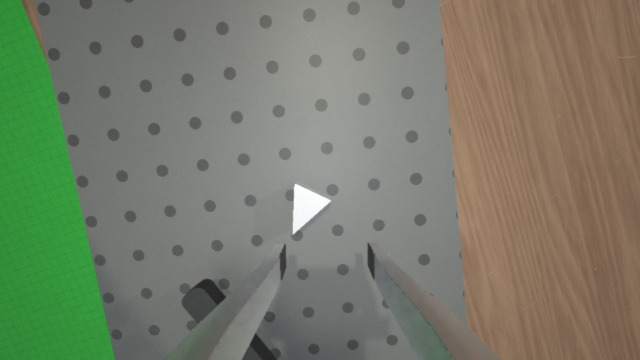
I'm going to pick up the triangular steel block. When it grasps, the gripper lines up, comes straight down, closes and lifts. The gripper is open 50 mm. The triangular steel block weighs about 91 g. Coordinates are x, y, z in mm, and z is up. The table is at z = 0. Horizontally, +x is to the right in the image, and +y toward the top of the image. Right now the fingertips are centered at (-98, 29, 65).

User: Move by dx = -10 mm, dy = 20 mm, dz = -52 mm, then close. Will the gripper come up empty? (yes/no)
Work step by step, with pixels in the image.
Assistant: Open fingertips: (283, 206) and (344, 205)
Their height above the table: 13 mm
Way in: clear.
The fingers overlap it by 7 mm from their tips.
Width at the pads: 29 mm
Once gripped, the pads press on it head-on.
Weight: about 91 g
Center of mass: (306, 204), 3 mm horizontally from the middle of where it's gripped
The pads can hold that.
Answer: no

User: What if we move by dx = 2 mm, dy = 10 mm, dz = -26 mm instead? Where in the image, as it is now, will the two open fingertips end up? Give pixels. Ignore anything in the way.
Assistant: (295, 227) and (365, 226)

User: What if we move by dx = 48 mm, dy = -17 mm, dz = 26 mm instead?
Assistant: (371, 309) and (470, 307)

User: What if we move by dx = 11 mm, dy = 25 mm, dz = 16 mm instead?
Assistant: (300, 222) and (394, 220)
